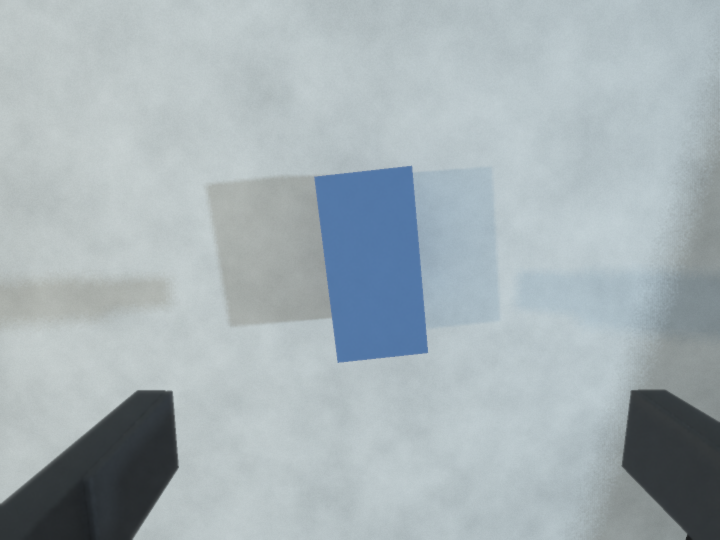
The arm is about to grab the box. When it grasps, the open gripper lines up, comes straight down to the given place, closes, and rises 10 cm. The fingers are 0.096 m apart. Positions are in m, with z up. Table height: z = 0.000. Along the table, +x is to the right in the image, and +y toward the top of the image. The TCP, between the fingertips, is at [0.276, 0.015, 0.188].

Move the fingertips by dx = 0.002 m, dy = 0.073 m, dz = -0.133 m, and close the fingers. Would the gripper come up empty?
Yes.

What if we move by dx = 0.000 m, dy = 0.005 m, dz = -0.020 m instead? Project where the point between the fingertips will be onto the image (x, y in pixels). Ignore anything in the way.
[394, 370]

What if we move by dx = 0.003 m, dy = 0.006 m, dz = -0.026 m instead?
[401, 354]

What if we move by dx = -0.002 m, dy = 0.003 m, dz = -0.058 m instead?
[378, 329]

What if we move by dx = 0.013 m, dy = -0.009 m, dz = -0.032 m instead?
[435, 398]
